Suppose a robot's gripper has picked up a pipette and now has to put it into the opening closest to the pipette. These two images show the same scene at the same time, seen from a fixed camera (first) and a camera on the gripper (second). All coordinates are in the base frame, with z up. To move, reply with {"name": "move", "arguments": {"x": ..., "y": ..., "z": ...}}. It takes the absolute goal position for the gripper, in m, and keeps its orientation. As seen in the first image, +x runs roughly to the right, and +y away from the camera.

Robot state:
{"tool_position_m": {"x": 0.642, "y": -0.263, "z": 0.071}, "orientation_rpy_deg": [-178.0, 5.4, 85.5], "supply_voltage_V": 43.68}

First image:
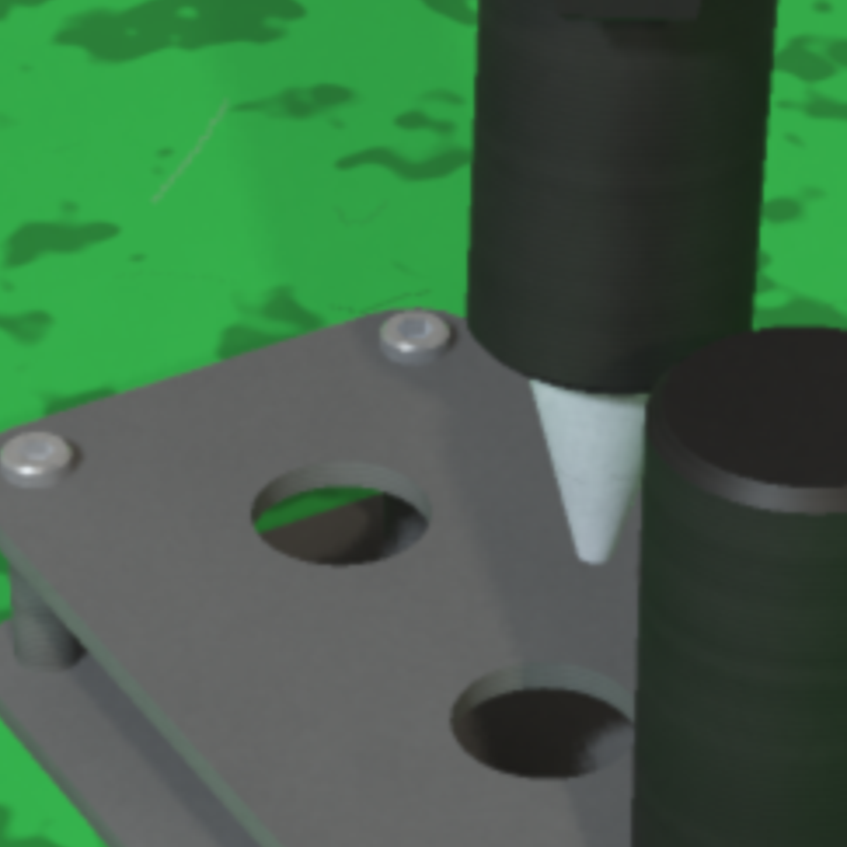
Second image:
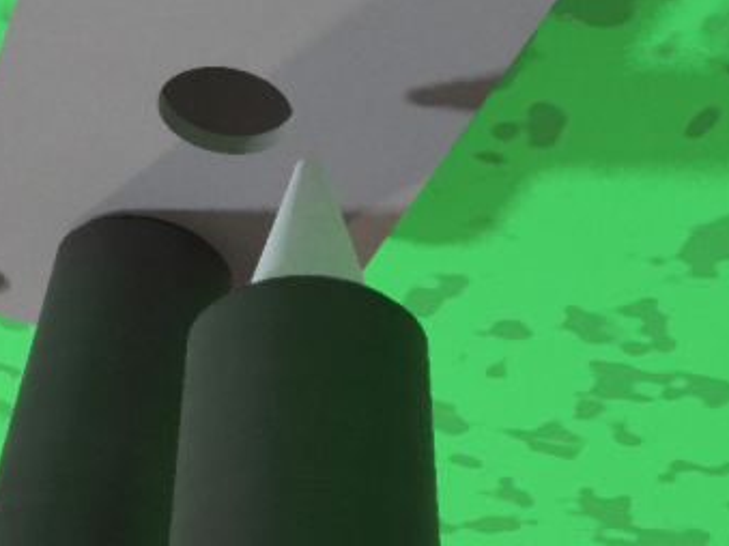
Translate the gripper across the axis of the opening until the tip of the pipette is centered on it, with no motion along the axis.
{"name": "move", "arguments": {"x": 0.638, "y": -0.271, "z": 0.071}}
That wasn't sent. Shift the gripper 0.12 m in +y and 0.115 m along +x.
{"name": "move", "arguments": {"x": 0.757, "y": -0.143, "z": 0.071}}
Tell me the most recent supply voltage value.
43.68 V
